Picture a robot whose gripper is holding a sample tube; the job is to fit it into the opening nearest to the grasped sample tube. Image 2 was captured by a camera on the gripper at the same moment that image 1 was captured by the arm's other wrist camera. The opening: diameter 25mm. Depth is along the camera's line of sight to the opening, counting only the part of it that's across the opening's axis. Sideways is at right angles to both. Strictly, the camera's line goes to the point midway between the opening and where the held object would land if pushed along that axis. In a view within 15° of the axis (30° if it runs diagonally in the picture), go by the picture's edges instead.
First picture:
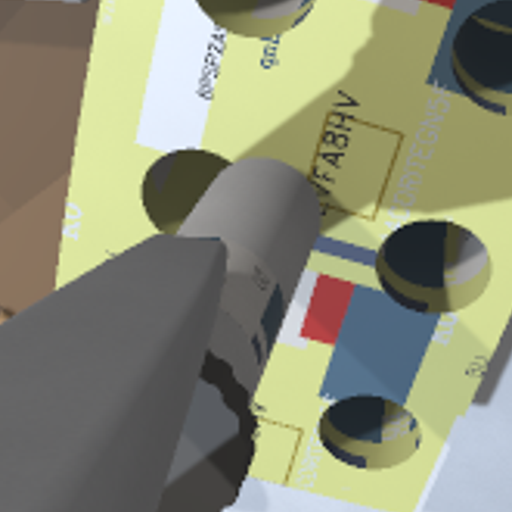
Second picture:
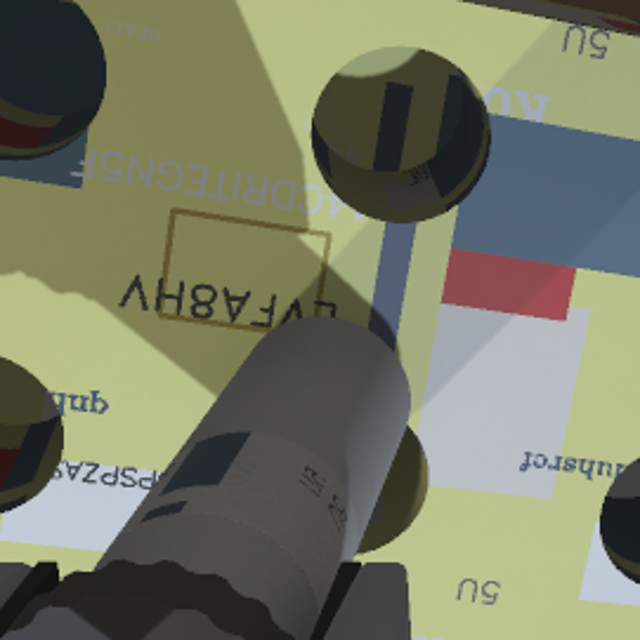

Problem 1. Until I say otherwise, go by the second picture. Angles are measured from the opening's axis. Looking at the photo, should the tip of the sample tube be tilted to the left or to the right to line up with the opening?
To the left.
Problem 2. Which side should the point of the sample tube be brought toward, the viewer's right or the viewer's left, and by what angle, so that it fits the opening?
The viewer's left, 13°
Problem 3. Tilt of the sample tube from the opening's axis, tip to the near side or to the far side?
Near side
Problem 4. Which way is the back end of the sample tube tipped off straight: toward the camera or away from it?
The back end is tipped away from the camera.
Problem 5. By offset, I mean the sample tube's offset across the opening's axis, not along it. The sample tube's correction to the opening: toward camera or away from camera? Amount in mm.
Away from camera, 14.9 mm.
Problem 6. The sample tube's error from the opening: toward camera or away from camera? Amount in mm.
Toward camera, 14.9 mm.
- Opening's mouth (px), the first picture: (198,200)
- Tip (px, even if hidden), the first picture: (264,212)
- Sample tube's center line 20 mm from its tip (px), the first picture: (243,249)
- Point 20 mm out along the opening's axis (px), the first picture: (176,256)
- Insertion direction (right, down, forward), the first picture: [-0.01, -0.55, 0.84]
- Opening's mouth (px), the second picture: (344,479)
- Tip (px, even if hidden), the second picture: (327,394)
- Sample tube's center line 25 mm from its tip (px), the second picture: (288,463)
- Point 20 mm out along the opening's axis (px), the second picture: (349,532)
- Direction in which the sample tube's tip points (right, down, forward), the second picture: [0.00, -0.35, 0.94]
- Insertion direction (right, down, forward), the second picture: [-0.22, -0.31, 0.93]
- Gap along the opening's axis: 0.42 cm
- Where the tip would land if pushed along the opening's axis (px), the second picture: (326,385)
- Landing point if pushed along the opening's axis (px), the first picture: (267,201)
